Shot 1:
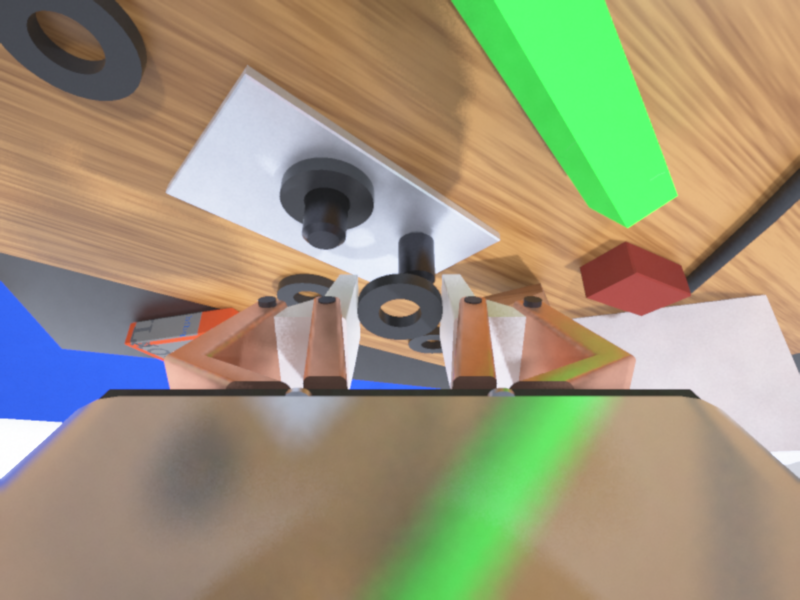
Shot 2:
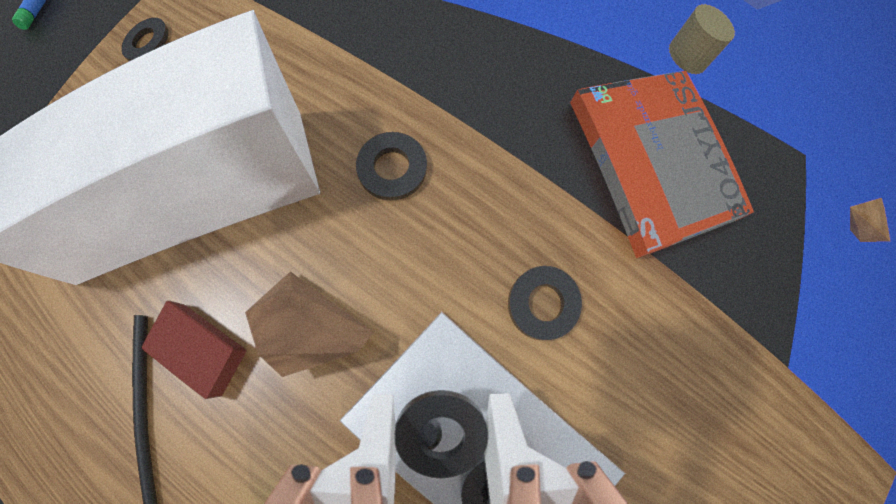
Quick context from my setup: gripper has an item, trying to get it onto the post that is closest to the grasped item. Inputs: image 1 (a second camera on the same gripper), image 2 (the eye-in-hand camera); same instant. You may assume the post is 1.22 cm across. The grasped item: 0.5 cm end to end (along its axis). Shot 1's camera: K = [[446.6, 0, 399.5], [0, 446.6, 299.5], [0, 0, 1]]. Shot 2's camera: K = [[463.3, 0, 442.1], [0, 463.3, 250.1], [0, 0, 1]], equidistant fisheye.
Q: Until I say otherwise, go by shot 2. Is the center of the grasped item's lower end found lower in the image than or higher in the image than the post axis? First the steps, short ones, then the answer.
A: Leading end at (440, 431), post at (422, 434)
Gap along the axis ≈ 5.8 mm
Pushed straight on, it lands at (440, 428)
Its miss has a component of 5.5 px up in the image
Scale that way ≈ 3.16 px/mm
Offset = 5.5 / 3.16 = 1.7 mm
Answer: Higher
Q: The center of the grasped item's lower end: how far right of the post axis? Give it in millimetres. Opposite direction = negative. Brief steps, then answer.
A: Leading end at (440, 431), post at (422, 434)
Gap along the axis ≈ 5.8 mm
Pushed straight on, it lands at (440, 428)
Its miss has a component of 17.7 px right
Scale that way ≈ 3.29 px/mm
Offset = 17.7 / 3.29 = 5.4 mm
Answer: 5.4
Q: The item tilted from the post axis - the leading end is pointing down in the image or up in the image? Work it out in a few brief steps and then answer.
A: Leading end at (440, 431)
10 mm back along its center line: (442, 446)
If it were straight, that would be at (442, 437)
The difference has a component of 9.2 px down in the image
At about 3.52 px/mm, that's 9.2 / 3.52 = 2.6 mm
Its back end leans asin(2.6 / 10) = 15° that way, so its leading end points up in the image
Answer: Up
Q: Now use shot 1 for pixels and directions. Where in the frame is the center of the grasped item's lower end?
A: (400, 302)
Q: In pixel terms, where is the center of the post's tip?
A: (416, 284)
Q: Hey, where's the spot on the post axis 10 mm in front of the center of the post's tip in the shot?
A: (417, 312)
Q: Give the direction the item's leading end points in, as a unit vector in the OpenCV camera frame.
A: [0.00, -0.74, 0.68]
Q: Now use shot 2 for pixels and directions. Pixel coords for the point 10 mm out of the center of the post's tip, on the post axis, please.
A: (422, 440)
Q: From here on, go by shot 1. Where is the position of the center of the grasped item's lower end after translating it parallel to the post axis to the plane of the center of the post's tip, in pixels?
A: (400, 286)
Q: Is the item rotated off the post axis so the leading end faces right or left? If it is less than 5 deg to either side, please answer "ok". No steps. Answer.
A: ok
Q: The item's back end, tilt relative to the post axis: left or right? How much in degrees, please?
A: 1 deg right
